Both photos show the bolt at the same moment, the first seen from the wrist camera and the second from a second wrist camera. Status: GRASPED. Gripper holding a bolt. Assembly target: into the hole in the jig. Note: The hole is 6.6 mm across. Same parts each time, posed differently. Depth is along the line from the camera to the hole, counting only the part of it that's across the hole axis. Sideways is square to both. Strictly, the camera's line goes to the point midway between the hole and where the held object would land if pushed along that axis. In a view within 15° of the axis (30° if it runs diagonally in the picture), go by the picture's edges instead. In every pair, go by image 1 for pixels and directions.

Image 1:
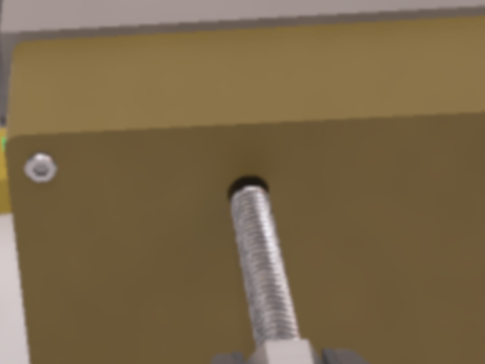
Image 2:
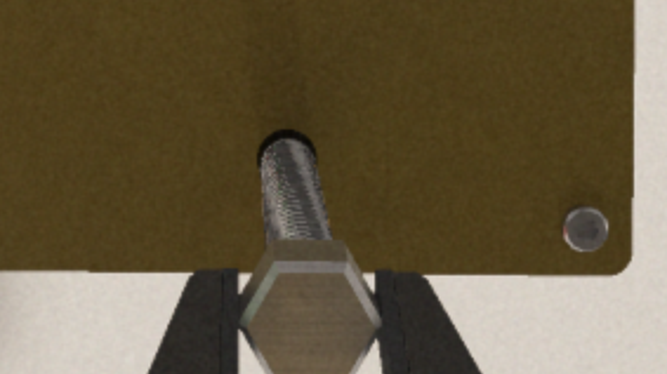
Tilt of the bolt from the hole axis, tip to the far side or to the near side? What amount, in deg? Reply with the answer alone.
0°

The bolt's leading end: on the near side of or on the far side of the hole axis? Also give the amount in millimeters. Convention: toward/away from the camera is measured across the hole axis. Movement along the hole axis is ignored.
0 mm

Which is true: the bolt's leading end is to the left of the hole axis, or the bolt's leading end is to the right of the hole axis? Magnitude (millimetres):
0 mm

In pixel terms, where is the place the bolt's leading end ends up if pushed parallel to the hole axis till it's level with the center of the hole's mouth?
[248, 192]

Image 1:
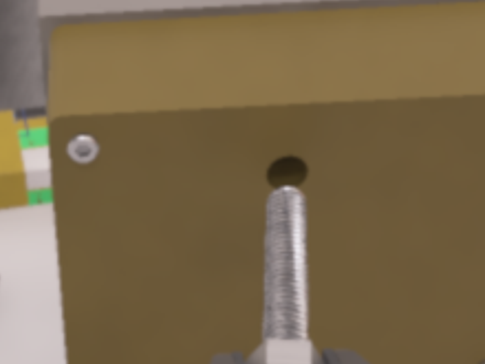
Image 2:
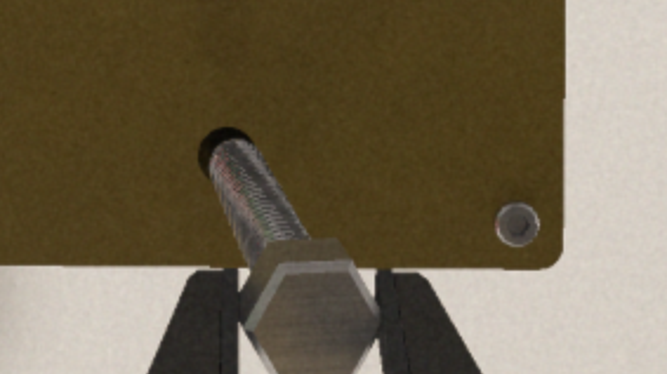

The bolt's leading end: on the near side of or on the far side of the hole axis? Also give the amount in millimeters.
0 mm

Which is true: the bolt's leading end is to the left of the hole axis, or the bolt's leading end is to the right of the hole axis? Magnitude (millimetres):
1 mm left

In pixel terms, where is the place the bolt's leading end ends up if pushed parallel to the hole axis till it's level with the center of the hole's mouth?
[280, 177]

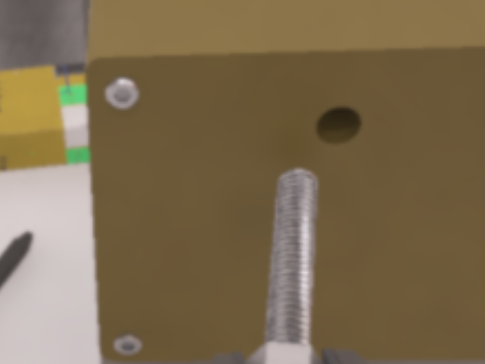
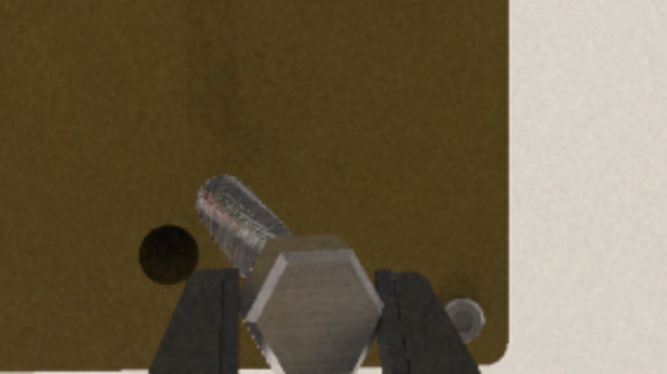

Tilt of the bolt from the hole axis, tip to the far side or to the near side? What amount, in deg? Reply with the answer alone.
2° to the near side

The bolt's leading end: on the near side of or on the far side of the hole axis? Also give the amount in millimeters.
5 mm to the far side

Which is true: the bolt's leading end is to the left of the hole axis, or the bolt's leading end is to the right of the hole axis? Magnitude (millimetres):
7 mm left

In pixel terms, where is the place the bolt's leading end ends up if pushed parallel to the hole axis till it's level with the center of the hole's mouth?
[294, 165]

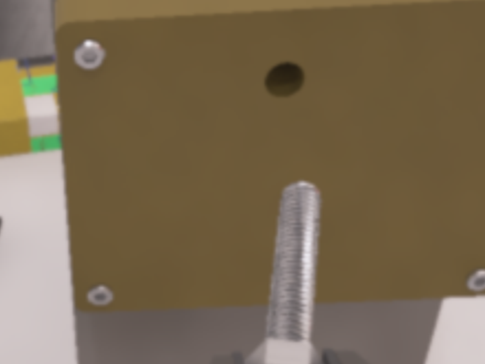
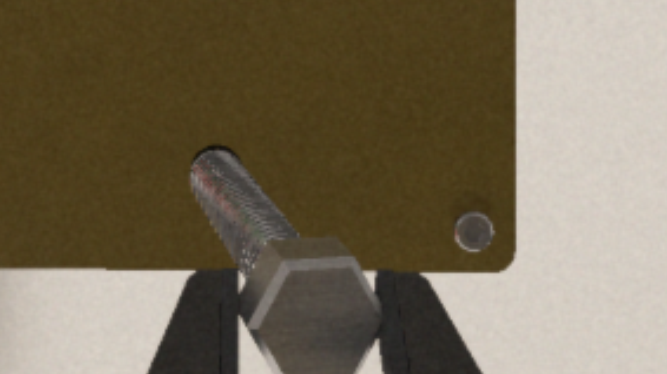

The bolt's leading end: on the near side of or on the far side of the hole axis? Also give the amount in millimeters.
5 mm to the far side

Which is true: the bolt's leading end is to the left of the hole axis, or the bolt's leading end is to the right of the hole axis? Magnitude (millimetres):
2 mm left

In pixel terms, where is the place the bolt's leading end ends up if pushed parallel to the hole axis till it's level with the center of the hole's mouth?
[279, 110]

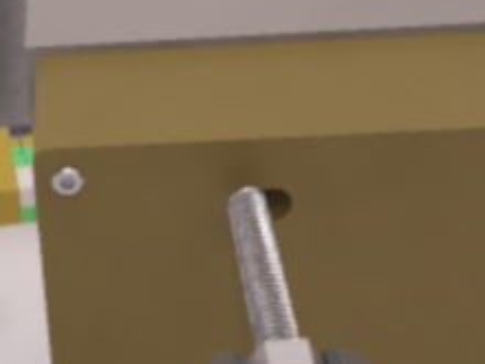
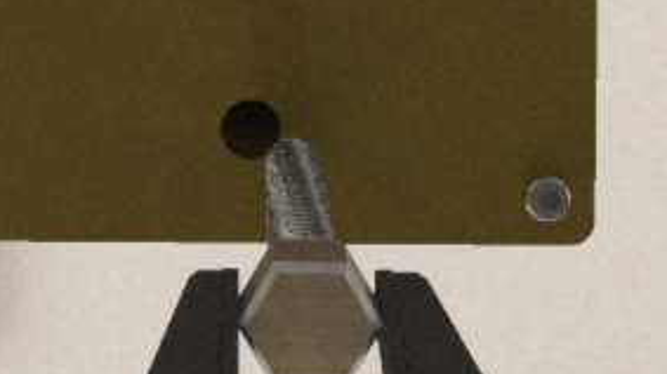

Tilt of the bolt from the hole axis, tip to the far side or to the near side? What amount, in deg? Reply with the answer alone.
0°

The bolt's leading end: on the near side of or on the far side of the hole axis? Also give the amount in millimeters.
4 mm to the near side

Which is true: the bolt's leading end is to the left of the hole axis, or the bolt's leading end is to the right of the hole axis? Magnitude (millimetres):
4 mm left

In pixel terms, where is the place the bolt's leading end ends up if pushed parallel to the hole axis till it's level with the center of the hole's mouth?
[244, 191]
